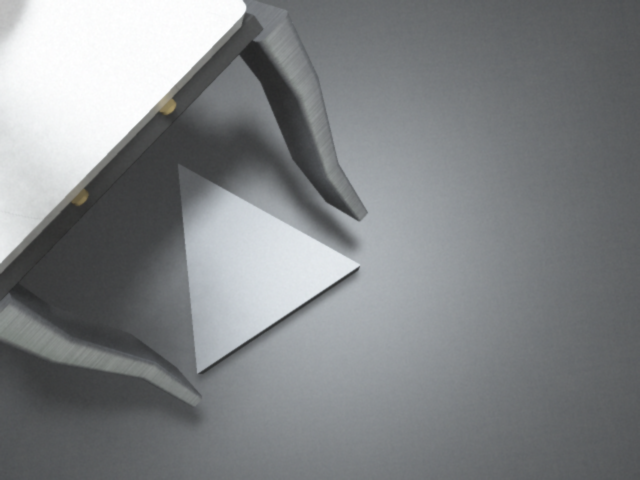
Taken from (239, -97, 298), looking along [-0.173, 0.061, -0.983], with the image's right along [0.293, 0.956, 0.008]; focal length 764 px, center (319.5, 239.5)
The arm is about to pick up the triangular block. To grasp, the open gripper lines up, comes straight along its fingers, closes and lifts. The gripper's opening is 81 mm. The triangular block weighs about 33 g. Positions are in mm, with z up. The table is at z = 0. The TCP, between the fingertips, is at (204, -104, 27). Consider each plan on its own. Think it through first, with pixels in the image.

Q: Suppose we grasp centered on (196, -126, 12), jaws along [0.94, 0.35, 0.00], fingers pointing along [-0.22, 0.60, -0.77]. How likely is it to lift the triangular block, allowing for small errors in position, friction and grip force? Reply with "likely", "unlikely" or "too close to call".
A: Open fingertips: (143, 210) and (270, 381)
Their height above the table: 12 mm
Way in: clear.
The fingers overlap it by 11 mm from their tips.
They meet a corner or a slope.
That's too steep for friction to hold.
Answer: unlikely

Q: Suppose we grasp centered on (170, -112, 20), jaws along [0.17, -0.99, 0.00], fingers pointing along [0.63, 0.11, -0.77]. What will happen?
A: Open fingertips: (121, 263) and (318, 168)
Their height above the table: 20 mm
Way in: clear.
The fingers overlap it by 1 mm from their tips.
They meet a corner or a slope.
That's too steep for friction to hold.
Answer: It slips out as the fingers close.
